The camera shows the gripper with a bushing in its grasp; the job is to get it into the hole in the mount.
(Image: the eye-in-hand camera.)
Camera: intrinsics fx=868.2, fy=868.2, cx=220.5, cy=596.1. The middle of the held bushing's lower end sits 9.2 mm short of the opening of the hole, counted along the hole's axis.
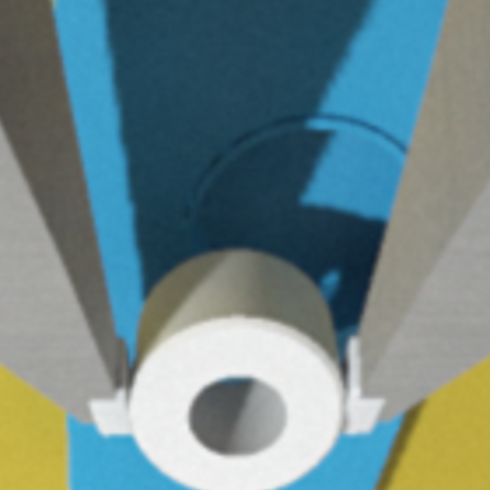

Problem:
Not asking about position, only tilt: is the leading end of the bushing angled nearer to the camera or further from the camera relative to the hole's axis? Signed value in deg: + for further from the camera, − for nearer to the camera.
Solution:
+7

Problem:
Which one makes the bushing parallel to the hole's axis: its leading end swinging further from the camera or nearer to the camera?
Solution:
Nearer

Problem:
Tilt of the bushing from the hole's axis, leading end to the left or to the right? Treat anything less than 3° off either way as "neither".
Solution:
neither

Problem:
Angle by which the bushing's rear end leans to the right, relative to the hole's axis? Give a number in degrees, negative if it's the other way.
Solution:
+1

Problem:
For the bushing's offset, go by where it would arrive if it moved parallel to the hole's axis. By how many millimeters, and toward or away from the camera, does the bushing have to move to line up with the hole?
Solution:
10 mm toward the camera.

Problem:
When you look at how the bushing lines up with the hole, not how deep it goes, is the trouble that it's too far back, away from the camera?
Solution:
Yes

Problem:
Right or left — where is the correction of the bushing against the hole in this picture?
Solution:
Right

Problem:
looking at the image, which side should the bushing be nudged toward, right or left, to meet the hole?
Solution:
right

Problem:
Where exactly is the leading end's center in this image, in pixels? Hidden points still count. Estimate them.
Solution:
(234, 344)

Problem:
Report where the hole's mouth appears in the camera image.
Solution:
(307, 244)

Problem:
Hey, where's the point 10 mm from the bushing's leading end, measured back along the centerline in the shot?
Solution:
(236, 381)

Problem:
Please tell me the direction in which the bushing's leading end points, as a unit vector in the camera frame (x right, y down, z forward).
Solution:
[-0.01, -0.75, 0.66]

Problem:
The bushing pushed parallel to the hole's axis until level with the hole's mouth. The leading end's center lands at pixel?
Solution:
(233, 307)
